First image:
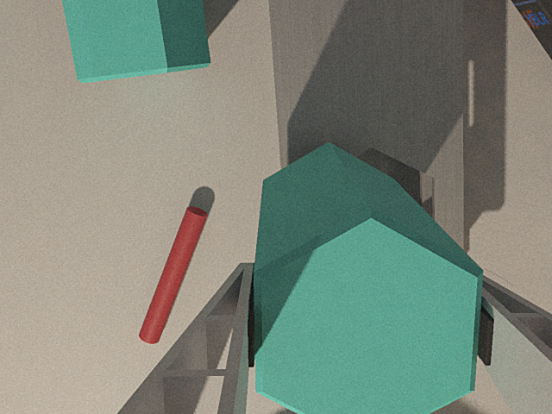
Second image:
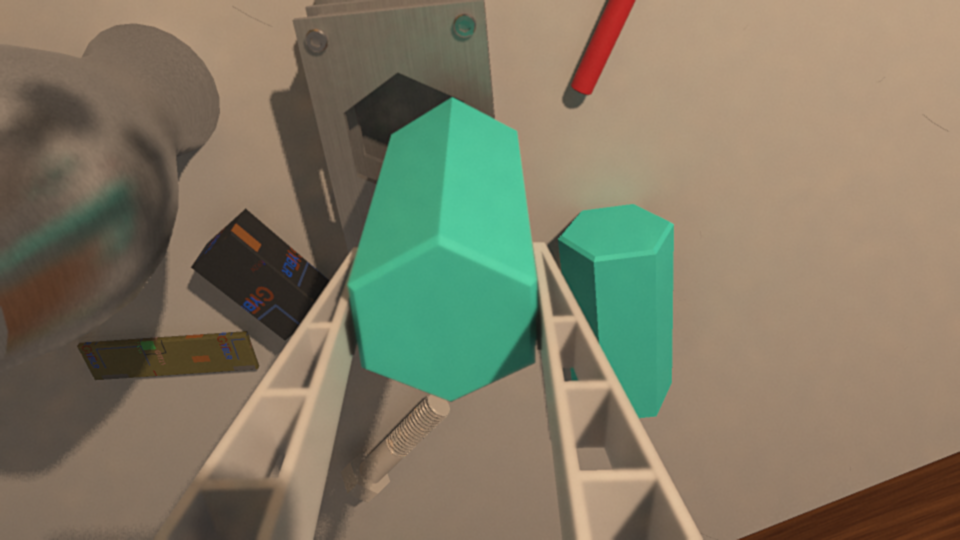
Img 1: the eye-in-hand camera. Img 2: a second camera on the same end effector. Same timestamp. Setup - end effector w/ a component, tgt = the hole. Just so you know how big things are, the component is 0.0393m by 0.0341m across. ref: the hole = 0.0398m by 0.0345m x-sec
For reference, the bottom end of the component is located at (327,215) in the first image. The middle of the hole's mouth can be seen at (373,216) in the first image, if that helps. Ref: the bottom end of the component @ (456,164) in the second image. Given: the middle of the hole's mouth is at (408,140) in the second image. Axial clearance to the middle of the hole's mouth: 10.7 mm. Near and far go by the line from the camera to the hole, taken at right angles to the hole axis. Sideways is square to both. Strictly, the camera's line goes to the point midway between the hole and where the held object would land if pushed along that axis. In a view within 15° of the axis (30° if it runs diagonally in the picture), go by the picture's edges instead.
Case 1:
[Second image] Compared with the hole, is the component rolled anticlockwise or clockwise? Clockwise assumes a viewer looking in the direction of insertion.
Clockwise

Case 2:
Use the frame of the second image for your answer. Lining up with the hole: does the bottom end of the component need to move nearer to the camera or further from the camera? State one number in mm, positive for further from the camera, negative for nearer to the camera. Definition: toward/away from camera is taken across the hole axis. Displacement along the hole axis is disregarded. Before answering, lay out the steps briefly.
The second image: leading end at (456,164), hole at (408,140)
The first image: leading end at (327,215), hole at (373,216)
Let g be the gap along the axis, d the offset away from the second image's camera, and s the offset to the right in the second image
s ≈ 14.3 mm
In the second image it looks 3.3 mm out along the axis: 0.38 g + 0.92 d - 0.09 s = 3.3
In the first image it looks -6.7 mm out along the axis: 0.29 g - 0.69 d - 0.66 s = -6.7
Solving: g = 10.7 mm, d = 0.5 mm
So: -0.5
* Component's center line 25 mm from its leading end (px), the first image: (336,241)
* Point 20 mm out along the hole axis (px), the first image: (385,236)
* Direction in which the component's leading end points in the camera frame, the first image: [0.00, -0.23, 0.97]
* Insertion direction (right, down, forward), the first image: [0.00, -0.23, 0.97]
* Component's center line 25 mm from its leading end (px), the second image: (453,205)
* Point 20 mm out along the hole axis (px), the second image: (402,168)
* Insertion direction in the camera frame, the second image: [0.00, -0.54, 0.84]
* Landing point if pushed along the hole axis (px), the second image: (457,149)
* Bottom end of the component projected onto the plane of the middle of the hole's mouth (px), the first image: (324,205)
